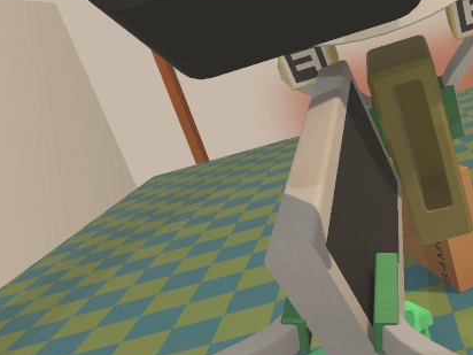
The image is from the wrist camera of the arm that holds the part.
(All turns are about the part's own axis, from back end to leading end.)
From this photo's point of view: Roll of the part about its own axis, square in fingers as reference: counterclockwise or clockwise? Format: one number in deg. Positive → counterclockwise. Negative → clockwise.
22

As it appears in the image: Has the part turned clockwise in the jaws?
No

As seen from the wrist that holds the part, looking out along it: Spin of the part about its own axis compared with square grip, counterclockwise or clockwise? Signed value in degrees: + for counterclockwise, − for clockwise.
22

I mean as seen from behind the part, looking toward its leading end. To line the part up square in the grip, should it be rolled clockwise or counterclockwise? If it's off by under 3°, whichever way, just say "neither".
Clockwise
